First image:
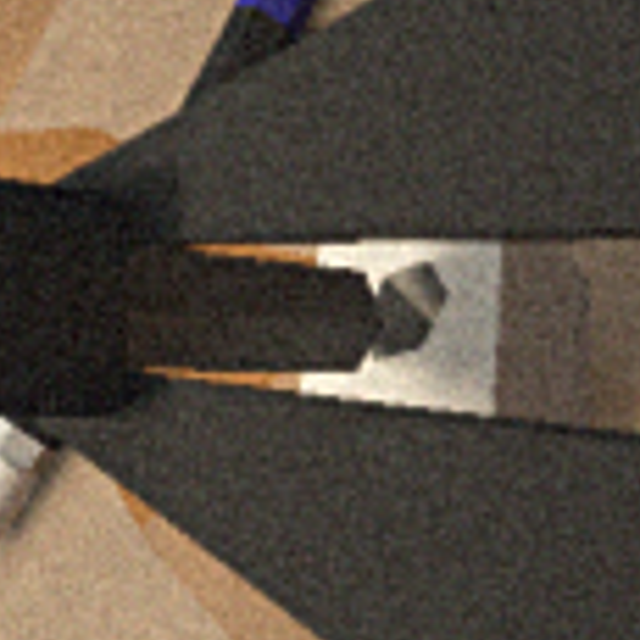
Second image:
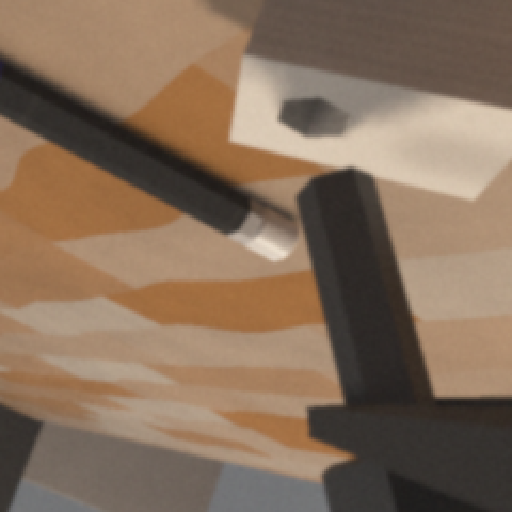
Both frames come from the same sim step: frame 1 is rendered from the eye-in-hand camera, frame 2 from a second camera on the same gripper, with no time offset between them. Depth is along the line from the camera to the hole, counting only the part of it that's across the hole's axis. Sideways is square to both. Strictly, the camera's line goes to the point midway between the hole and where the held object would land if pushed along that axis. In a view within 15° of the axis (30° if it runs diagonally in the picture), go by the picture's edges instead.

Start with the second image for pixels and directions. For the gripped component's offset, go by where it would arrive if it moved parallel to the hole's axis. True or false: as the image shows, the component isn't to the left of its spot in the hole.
True
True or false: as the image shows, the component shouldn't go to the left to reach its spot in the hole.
False
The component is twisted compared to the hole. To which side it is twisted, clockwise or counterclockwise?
Clockwise
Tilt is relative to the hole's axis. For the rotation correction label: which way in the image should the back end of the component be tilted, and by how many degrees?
Left, 28°
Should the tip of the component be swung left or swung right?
It should be swung right.
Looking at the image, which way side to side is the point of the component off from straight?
Left
